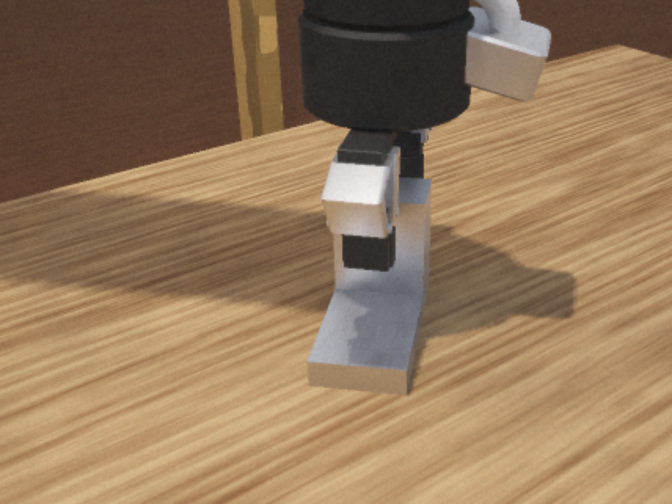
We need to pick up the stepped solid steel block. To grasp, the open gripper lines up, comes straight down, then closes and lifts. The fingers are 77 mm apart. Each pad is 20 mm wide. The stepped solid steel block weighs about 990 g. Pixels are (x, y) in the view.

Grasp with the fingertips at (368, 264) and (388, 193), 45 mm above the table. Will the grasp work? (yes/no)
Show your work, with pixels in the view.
Way in: clear.
The fingers overlap it by 21 mm from their tips.
Width at the pads: 29 mm
Once gripped, the pads press on it head-on.
Weight: about 990 g
Center of mass: (378, 274), 14 mm horizontally from the middle of where it's gripped
The pads can hold that.
Answer: yes
